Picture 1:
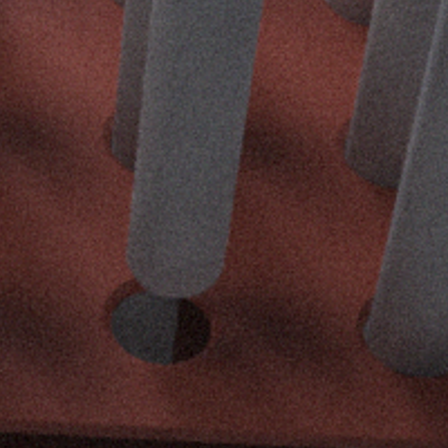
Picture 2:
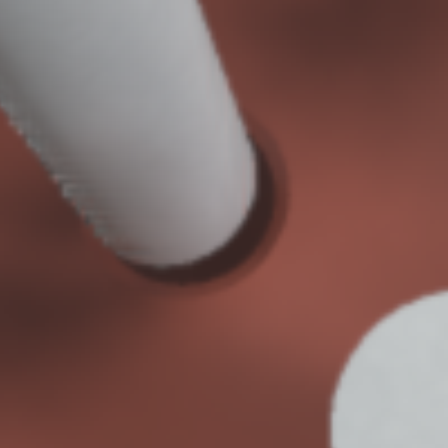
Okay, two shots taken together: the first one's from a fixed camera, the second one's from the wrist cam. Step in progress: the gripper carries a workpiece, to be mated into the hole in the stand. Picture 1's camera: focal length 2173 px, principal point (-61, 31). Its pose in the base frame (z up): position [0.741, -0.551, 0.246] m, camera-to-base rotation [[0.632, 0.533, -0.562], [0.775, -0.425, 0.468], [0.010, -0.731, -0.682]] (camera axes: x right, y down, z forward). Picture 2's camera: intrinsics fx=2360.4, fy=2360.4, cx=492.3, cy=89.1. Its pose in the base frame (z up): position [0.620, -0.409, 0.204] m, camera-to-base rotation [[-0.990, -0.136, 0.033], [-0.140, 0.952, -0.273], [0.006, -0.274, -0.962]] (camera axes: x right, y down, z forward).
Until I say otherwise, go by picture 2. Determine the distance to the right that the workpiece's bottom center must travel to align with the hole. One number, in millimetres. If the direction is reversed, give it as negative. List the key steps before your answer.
Bottom at (167, 181), hole at (184, 194)
Gap along the axis ≈ 7.8 mm
Pushed straight in, it lands at (184, 212)
Its miss has a component of 0.8 px to the right
Scale that way ≈ 16.87 px/mm
Offset = 0.8 / 16.87 = 0.0 mm
Answer: 0.0
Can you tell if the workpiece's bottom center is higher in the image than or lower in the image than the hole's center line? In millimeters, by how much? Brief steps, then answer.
Bottom at (167, 181), hole at (184, 194)
Gap along the axis ≈ 7.8 mm
Pushed straight in, it lands at (184, 212)
Its miss has a component of 18.6 px toward the bottom of the picture
Scale that way ≈ 16.44 px/mm
Offset = 18.6 / 16.44 = 1.1 mm
Answer: 1.1 mm lower
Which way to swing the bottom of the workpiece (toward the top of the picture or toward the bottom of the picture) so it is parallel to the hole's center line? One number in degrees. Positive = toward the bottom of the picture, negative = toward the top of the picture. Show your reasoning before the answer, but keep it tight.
Bottom at (167, 181)
30 mm back along its center line: (80, 19)
If it were straight, that would be at (80, 19)
The difference has a component of 0.0 px toward the bottom of the picture
At about 21.77 px/mm, that's 0.0 / 21.77 = 0.0 mm
Its top leans asin(0.0 / 30) = 0° that way
Answer: 0
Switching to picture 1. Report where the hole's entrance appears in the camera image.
(161, 319)
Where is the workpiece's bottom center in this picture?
(174, 264)
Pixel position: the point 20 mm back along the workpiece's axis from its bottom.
(191, 129)
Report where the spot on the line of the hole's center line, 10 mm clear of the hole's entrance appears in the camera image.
(169, 257)
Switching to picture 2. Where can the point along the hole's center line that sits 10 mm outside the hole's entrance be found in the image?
(162, 152)
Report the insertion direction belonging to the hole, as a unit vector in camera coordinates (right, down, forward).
[-0.01, 0.27, 0.96]
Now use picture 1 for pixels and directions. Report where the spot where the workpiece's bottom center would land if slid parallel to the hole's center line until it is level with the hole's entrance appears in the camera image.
(167, 313)
